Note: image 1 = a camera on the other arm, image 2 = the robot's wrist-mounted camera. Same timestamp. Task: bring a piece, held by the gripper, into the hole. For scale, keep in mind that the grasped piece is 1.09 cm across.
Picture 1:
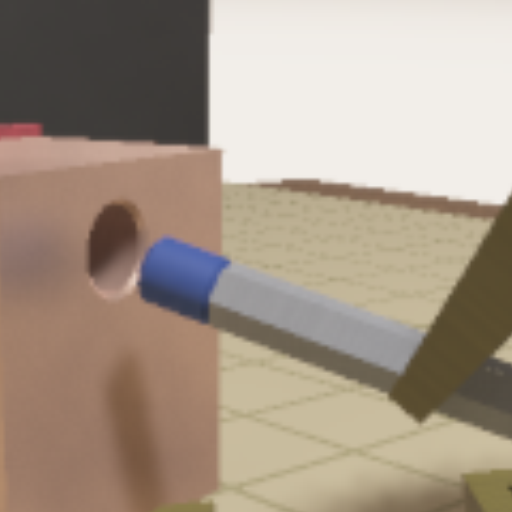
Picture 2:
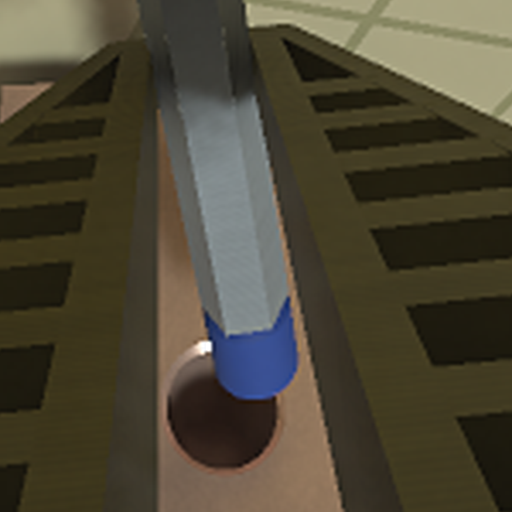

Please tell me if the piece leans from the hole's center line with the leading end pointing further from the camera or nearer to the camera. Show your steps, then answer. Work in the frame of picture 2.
Leading end at [256, 364]
50 mm back along its center line: [201, 62]
If it were straight, that would be at [298, 156]
The difference has a component of 85.2 px further from the camera
At about 8.44 px/mm, that's 85.2 / 8.44 = 10.1 mm
Its tail end leans asin(10.1 / 50) = 12° that way, so its leading end points nearer to the camera
Answer: nearer
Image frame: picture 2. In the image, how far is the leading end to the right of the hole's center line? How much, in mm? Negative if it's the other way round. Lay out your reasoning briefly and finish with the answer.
Leading end at [256, 364], hole at [222, 404]
Gap along the axis ≈ 9.6 mm
Pushed straight in, it lands at [251, 392]
Its miss has a component of 26.1 px to the right
Scale that way ≈ 7.54 px/mm
Offset = 26.1 / 7.54 = 3.5 mm
Answer: +3.5
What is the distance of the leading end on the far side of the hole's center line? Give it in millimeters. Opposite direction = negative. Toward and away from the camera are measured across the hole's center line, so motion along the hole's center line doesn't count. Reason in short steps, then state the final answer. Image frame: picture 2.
Picture 2: leading end at [256, 364], hole at [222, 404]
Picture 1: leading end at [151, 266], hole at [118, 249]
Let g be the gap along the axis, d the offset away from picture 2's camera, and s the offset to the right in picture 2
s ≈ 3.5 mm
In picture 2 it looks 5.3 mm out along the axis: 0.33 g + 0.94 d - 0.03 s = 5.3
In picture 1 it looks 5.6 mm out along the axis: 0.81 g - 0.05 d - 0.59 s = 5.6
Solving: g = 9.6 mm, d = 2.4 mm
Answer: +2.4
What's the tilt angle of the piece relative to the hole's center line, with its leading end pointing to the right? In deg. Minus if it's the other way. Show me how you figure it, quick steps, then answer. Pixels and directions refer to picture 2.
Leading end at [256, 364]
50 mm back along its center line: [201, 62]
If it were straight, that would be at [298, 156]
The difference has a component of 114.3 px to the left
At about 9.92 px/mm, that's 114.3 / 9.92 = 11.5 mm
Its tail end leans asin(11.5 / 50) = 13° that way, so its leading end points to the right
Answer: +13
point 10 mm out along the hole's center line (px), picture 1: [167, 255]
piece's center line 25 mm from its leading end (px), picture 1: [294, 321]
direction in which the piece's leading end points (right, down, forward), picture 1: [-0.91, -0.33, 0.25]
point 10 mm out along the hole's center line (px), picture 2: [227, 375]
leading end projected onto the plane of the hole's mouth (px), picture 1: [103, 260]
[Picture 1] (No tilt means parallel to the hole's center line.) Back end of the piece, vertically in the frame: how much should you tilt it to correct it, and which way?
13°, up
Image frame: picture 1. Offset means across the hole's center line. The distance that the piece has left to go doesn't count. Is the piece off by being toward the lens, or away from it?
Toward the lens, 3.6 mm.
